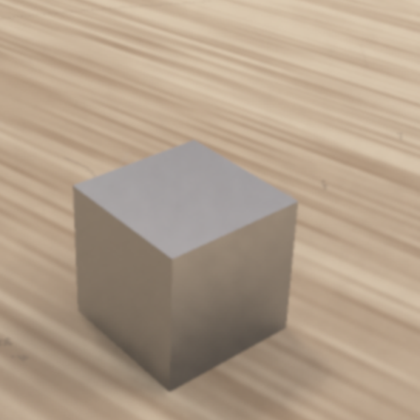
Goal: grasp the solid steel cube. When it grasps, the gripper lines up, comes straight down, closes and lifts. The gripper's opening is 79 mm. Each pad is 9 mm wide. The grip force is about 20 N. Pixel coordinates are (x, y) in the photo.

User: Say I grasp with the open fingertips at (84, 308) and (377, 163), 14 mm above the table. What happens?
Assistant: It's held firmly, and lifts cleanly.
